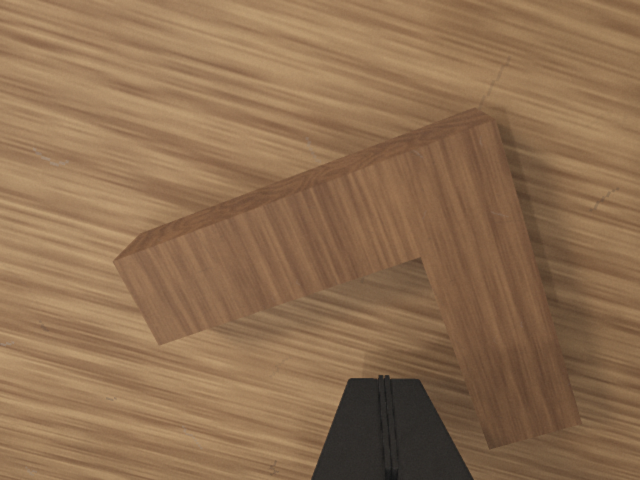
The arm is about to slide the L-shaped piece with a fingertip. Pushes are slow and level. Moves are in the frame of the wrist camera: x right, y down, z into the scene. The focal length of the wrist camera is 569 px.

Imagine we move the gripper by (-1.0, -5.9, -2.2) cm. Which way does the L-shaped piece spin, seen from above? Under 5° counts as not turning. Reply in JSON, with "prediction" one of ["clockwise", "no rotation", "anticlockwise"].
{"prediction": "clockwise"}
